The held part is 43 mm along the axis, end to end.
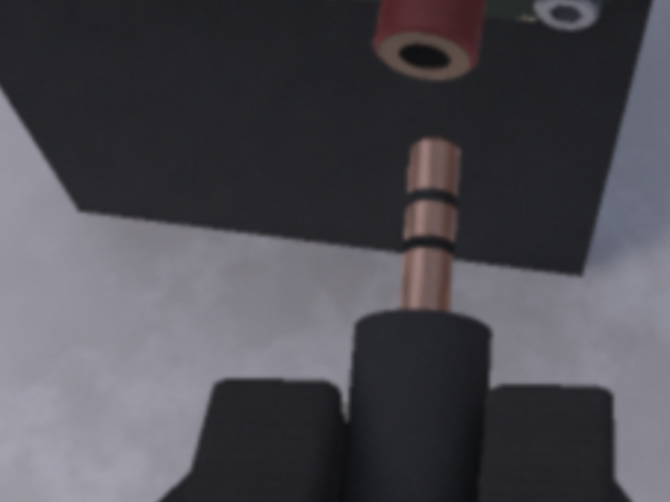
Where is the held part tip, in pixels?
(435, 144)

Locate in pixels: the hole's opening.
(424, 56)

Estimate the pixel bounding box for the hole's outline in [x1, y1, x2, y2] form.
[398, 42, 450, 69]

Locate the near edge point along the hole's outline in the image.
(426, 43)

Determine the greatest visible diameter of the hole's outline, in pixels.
54 px

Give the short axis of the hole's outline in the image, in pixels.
25 px

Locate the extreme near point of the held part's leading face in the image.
(437, 136)

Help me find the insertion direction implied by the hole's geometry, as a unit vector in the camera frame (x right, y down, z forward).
[0.10, -0.91, 0.39]

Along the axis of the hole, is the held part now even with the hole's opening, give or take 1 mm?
No

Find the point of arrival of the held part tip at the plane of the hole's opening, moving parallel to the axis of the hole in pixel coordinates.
(450, 55)

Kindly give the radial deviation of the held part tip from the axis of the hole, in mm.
2 mm
